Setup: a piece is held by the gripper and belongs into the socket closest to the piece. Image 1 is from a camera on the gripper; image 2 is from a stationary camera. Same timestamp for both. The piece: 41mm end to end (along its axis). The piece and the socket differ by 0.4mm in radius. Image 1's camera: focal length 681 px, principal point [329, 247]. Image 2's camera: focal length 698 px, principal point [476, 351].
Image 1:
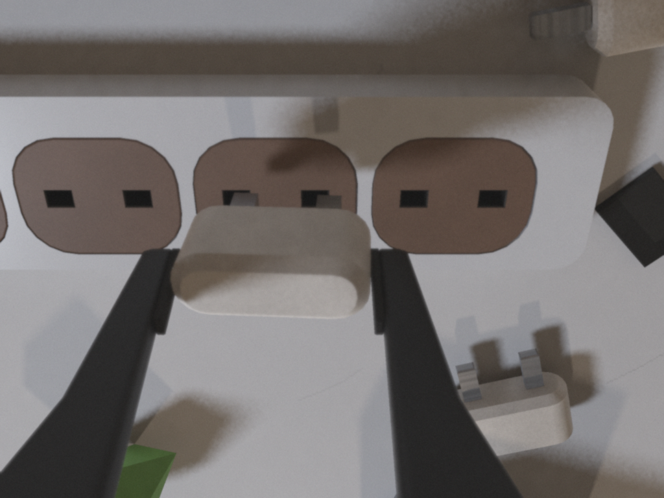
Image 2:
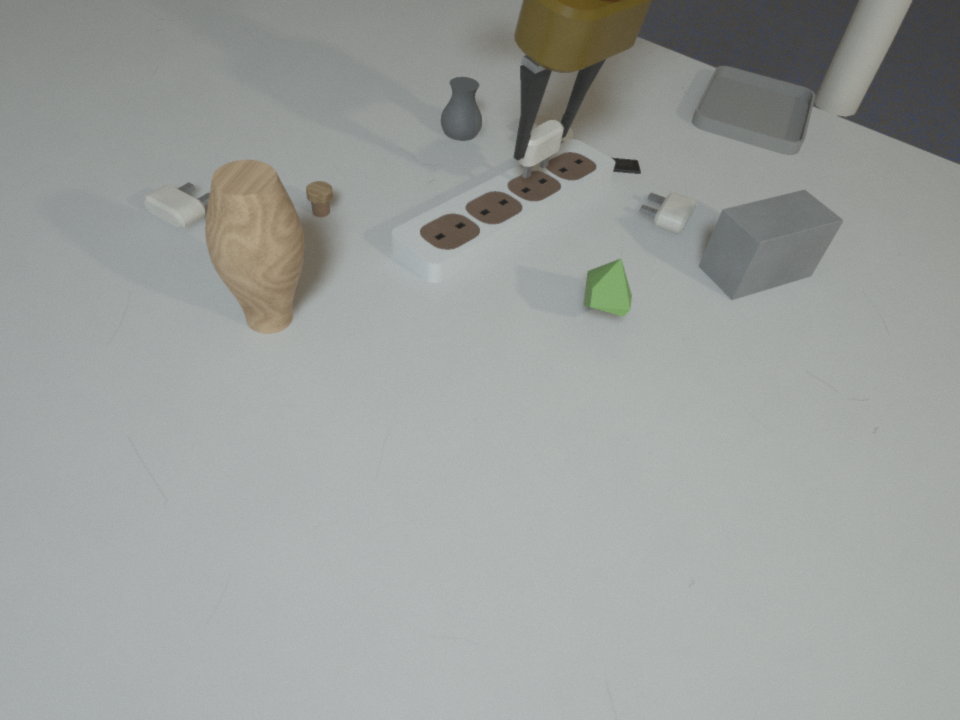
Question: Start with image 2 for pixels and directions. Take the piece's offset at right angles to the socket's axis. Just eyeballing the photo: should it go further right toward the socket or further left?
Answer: It should go further right.
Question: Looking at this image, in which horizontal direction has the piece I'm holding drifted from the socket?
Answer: To the left.
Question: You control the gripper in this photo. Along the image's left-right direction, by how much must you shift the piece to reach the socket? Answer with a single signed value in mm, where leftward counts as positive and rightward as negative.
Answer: -1.5 mm
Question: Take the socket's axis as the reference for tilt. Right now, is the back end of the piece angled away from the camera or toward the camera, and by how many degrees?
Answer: Toward the camera, 4 degrees
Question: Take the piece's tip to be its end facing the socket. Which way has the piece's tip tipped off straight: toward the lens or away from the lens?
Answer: Away from the lens, by 4°.
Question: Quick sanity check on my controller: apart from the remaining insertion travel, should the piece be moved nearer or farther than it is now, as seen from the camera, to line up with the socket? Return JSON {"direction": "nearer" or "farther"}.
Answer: {"direction": "nearer"}
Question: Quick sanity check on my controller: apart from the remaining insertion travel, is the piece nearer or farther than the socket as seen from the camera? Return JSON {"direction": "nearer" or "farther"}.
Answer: {"direction": "farther"}
